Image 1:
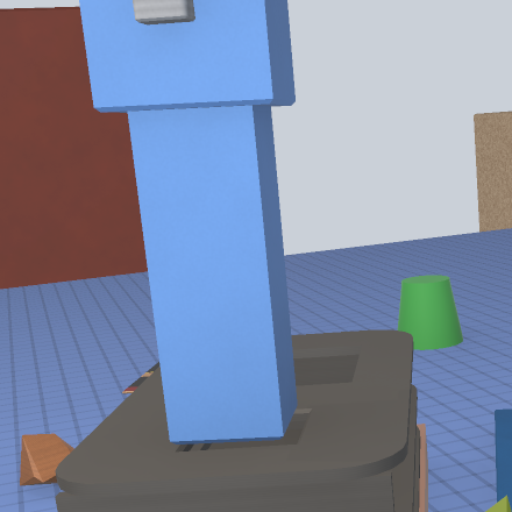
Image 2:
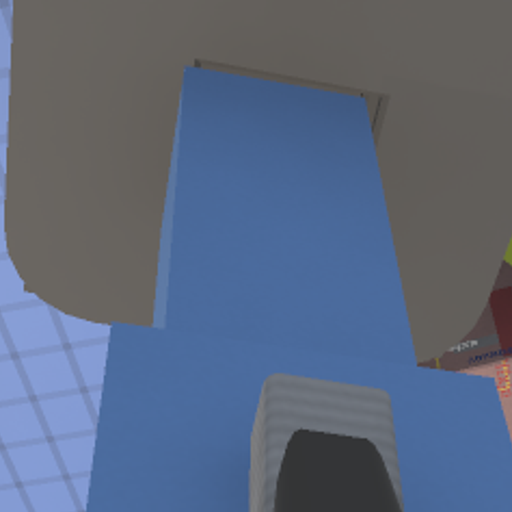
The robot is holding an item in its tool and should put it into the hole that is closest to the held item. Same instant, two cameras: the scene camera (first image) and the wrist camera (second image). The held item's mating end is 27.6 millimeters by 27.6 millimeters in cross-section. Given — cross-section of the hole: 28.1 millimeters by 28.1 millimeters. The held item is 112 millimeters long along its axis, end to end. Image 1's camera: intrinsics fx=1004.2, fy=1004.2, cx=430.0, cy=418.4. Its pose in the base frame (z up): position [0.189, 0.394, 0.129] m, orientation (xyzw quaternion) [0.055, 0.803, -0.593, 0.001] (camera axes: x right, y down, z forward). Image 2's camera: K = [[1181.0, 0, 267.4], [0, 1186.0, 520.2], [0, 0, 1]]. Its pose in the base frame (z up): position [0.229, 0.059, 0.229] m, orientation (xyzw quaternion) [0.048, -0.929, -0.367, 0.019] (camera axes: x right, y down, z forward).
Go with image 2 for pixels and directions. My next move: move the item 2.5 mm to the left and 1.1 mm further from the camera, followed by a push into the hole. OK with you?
No. That move goes the wrong way. Shift the item 2.5 mm to the right and 1.1 mm further from the camera. Then push it straight in.

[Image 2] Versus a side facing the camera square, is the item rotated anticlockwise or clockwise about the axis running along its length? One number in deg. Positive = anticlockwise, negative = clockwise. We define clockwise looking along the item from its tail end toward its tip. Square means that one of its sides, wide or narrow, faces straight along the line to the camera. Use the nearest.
-12.3
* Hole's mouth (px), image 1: (247, 428)
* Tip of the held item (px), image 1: (237, 426)
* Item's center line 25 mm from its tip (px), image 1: (227, 331)
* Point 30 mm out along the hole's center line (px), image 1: (233, 313)
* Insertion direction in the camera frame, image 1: [0.07, 0.95, 0.30]
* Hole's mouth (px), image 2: (274, 168)
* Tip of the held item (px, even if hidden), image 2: (259, 163)
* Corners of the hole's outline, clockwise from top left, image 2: (200, 65), (382, 100), (340, 259), (175, 231)
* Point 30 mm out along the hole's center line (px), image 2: (275, 268)
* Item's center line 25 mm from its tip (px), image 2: (261, 243)
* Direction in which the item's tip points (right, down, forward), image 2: [-0.02, -0.68, 0.73]
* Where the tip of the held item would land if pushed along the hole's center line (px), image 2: (259, 161)
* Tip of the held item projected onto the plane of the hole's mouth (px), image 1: (237, 428)
